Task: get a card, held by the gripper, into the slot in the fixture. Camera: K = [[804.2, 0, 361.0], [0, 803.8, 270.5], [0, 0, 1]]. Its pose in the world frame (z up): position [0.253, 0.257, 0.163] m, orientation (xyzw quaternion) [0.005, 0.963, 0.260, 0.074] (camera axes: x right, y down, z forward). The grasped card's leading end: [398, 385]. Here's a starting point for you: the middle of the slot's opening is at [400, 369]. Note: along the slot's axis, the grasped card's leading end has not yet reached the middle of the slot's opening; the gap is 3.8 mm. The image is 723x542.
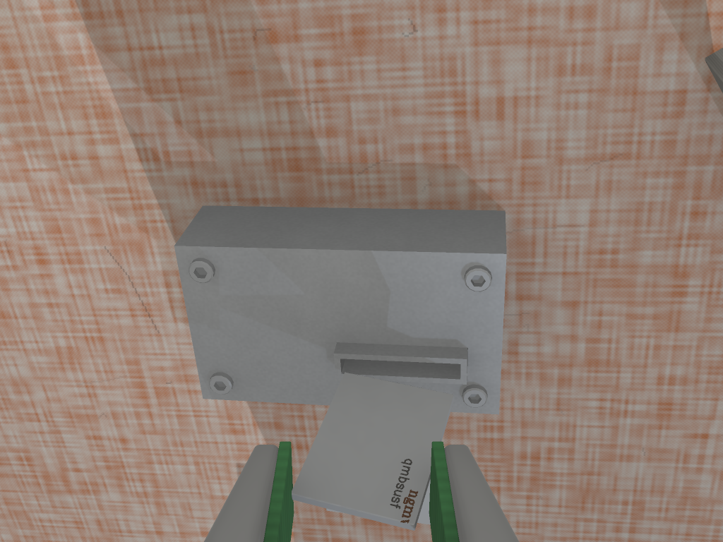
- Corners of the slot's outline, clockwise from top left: [340, 358], [460, 364], [460, 379], [341, 373]
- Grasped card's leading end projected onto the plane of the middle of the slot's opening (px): [400, 375]
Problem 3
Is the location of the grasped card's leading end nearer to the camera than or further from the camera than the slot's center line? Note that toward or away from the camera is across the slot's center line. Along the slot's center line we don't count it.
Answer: Further
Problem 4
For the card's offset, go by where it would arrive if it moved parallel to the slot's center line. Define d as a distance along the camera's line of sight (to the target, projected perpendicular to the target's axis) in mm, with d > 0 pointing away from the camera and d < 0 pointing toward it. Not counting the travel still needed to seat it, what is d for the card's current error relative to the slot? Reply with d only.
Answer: 1.6
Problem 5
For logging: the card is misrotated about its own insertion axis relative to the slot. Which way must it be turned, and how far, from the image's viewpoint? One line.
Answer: counterclockwise 2.3 degrees
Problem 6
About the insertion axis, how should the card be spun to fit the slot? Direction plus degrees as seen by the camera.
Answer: CCW 2.3°
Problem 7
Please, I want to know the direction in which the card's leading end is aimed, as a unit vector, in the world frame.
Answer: [-0.18, -0.17, -0.97]
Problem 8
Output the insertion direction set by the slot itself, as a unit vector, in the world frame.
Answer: [0.00, 0.00, -1.00]
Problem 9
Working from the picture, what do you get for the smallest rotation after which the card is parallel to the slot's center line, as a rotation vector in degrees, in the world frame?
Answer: [10, -10, 0]
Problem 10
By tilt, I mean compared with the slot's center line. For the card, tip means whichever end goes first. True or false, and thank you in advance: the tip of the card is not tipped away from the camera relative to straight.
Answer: True
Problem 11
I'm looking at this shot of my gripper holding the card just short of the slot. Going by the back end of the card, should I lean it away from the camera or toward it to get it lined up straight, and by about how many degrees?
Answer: Toward the camera, 11.2°
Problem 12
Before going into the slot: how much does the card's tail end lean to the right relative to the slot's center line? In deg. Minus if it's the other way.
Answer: -8.8
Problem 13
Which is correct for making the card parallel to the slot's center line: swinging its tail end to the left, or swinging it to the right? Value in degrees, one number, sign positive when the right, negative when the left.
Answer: 8.8
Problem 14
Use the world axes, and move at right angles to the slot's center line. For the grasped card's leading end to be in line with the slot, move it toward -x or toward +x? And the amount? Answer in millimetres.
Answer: 0.0 mm
